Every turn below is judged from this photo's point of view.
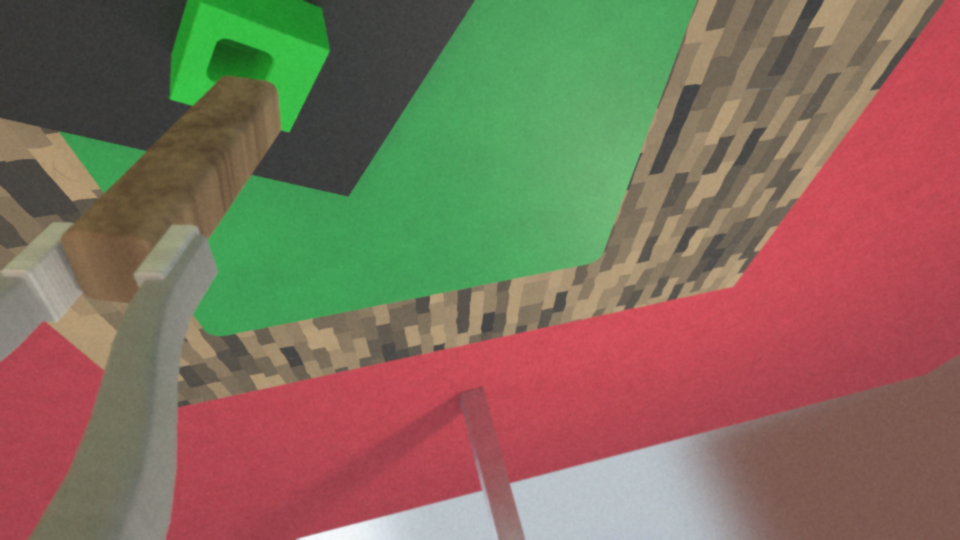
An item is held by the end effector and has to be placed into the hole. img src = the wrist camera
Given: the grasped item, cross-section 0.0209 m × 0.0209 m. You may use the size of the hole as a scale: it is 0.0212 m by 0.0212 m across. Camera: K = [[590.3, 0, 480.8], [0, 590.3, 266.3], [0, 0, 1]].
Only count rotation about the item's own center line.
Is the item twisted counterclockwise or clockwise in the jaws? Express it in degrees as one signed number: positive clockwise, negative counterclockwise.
+7
